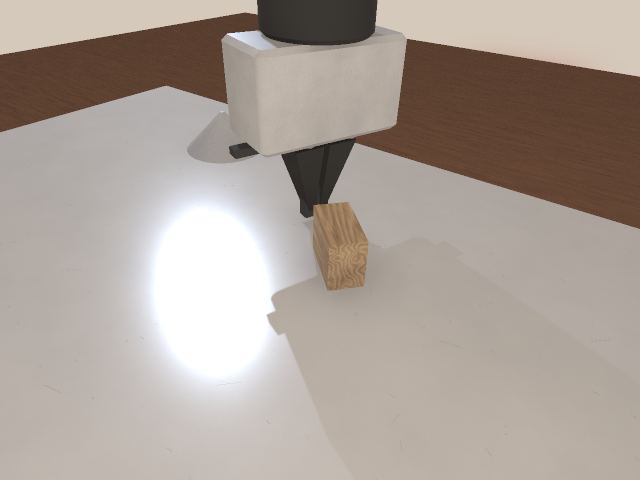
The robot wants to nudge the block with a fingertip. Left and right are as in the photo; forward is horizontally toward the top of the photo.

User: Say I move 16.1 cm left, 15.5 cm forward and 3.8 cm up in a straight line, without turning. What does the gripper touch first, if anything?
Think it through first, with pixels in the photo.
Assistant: Path of the gripper's tip: [313, 212] to [159, 98]
Height above the table: 0.6 cm to 4.3 cm
Nothing is in the way.
Answer: Nothing
